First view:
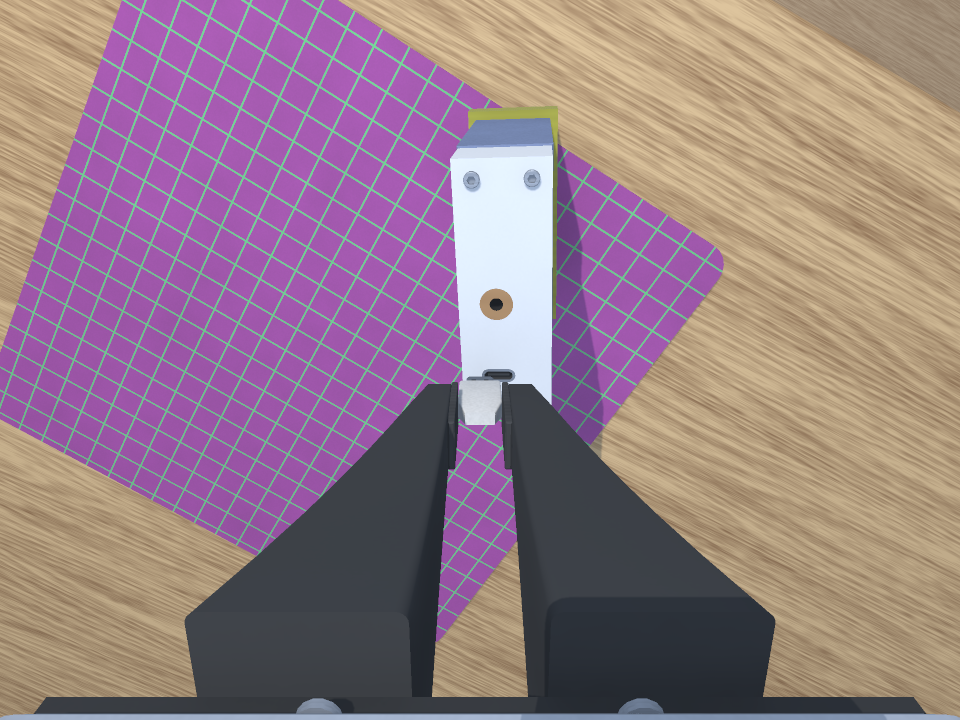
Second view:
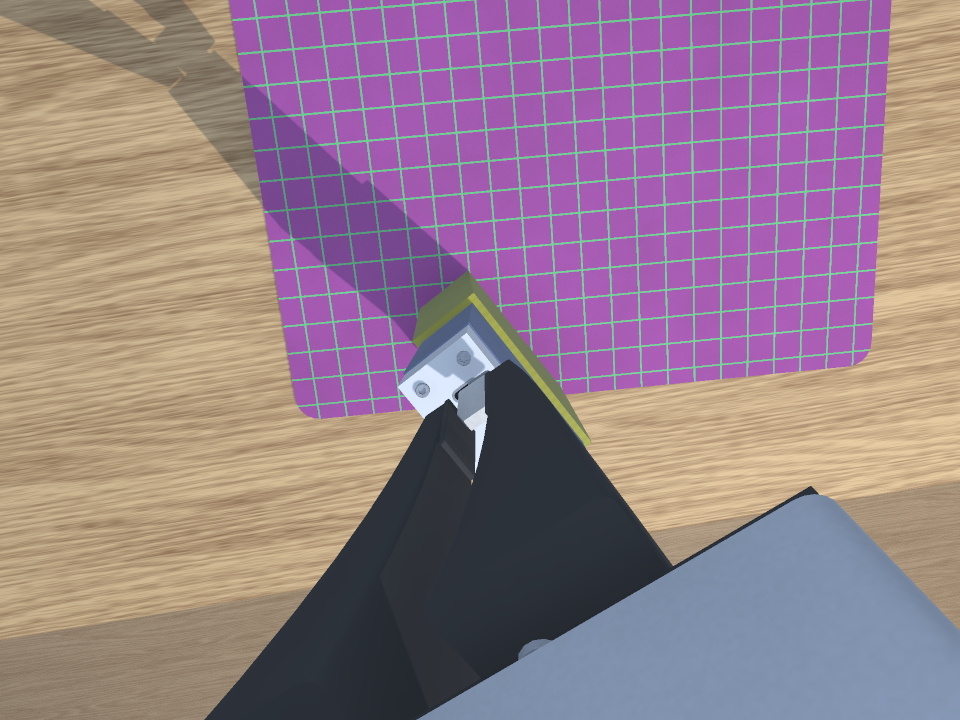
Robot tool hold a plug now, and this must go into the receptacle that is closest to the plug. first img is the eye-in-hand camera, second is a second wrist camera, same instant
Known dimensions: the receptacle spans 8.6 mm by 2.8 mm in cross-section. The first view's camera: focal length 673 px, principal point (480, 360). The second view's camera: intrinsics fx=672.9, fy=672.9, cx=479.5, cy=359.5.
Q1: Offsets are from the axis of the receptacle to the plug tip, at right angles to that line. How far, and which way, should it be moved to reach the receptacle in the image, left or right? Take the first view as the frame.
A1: 5.4 mm right
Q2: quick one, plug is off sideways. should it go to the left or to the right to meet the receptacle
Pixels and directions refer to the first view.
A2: to the right
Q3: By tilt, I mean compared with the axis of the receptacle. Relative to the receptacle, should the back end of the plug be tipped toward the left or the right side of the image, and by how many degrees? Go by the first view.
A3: Toward the left side, 4 degrees
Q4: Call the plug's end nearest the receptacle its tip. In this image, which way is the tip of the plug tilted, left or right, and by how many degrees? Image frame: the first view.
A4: Left, 4 degrees
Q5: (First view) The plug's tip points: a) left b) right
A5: a
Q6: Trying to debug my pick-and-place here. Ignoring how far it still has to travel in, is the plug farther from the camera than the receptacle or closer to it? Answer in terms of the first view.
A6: Farther
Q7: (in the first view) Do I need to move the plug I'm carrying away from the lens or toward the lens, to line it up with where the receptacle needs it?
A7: I need to move it toward the lens.
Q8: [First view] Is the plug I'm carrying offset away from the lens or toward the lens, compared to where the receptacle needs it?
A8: It's offset away from the lens.
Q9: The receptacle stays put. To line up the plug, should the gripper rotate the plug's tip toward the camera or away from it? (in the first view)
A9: Rotate the tip 7° toward the camera.
